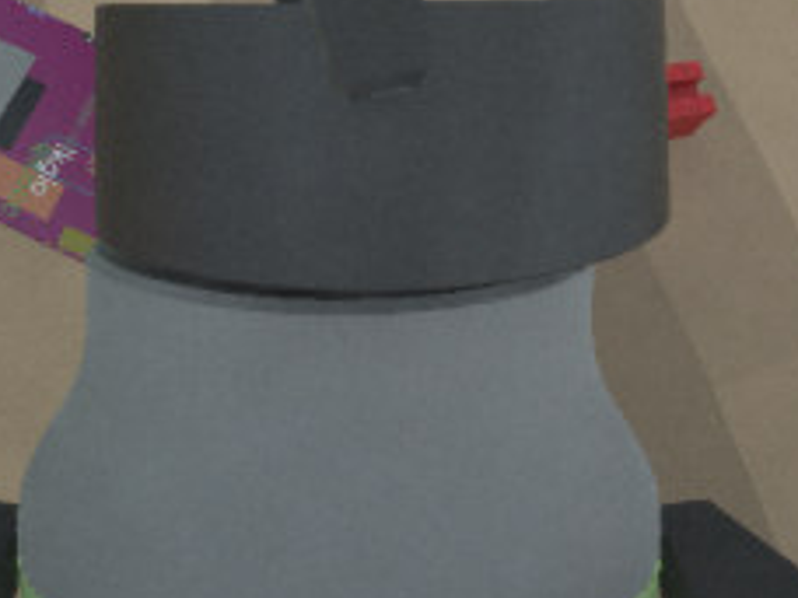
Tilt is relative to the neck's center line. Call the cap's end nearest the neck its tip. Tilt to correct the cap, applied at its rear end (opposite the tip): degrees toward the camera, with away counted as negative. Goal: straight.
-2°

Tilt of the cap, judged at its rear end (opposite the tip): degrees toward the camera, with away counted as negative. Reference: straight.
2°

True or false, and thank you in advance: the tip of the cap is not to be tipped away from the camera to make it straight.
True

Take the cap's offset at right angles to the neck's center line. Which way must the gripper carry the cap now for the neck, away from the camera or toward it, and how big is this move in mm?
Away from the camera, 5.6 mm.

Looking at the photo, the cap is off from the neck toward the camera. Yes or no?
Yes

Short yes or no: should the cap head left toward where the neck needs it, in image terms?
Yes

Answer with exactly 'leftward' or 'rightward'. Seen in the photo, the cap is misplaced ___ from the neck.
rightward

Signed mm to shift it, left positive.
4.5 mm
